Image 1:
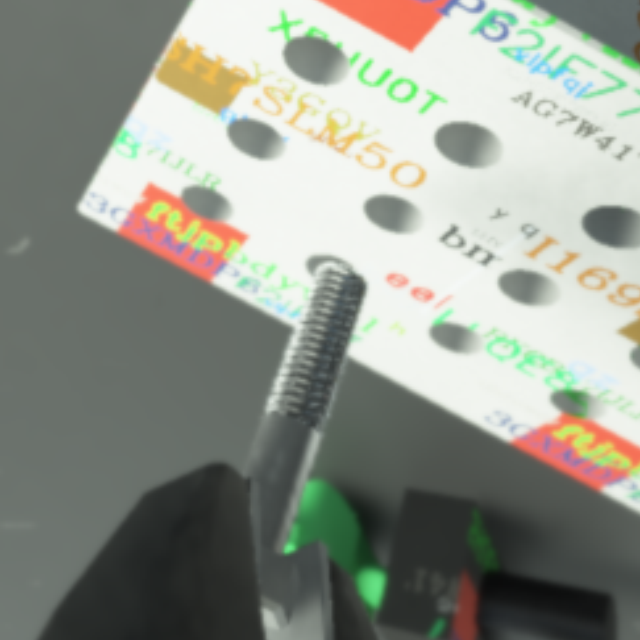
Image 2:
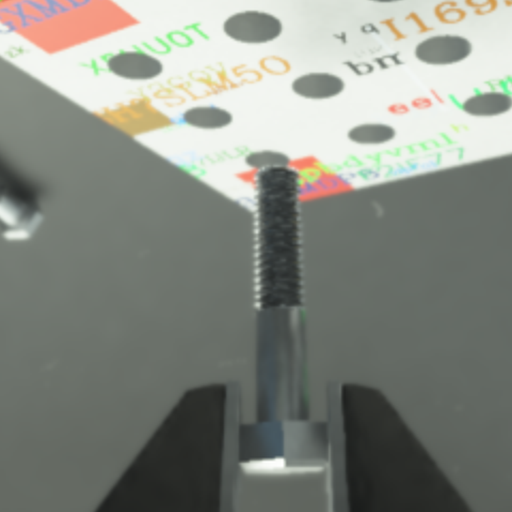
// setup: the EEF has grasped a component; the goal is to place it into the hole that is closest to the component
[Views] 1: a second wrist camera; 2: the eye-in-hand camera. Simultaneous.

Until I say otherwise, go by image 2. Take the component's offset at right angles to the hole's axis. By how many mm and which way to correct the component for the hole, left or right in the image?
4.6 mm right
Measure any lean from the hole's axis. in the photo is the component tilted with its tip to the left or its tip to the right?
left
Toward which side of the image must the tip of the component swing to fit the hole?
Right
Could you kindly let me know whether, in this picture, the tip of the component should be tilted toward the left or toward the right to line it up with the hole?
The tip should be tilted toward the right.
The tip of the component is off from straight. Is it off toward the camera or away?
toward
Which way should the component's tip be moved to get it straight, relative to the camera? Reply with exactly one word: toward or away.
away
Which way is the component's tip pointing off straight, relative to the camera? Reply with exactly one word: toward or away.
toward
